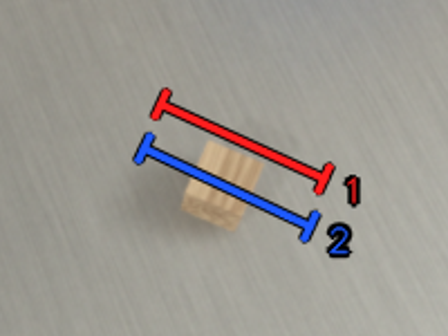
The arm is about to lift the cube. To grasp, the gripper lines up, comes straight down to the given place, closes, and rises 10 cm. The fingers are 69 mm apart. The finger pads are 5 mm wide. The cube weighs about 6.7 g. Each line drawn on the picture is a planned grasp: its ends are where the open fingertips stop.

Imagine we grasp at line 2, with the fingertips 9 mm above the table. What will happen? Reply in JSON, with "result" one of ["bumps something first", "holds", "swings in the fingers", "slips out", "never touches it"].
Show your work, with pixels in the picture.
Open fingertips: (144, 148) and (310, 226)
Way in: clear.
The fingers overlap it by 14 mm from their tips.
Width at the pads: 21 mm
Once gripped, the pads press on it head-on.
Weight: about 6.7 g
Center of mass: (221, 186), 2 mm horizontally from the middle of where it's gripped
The pads can hold that.
Answer: {"result": "holds"}
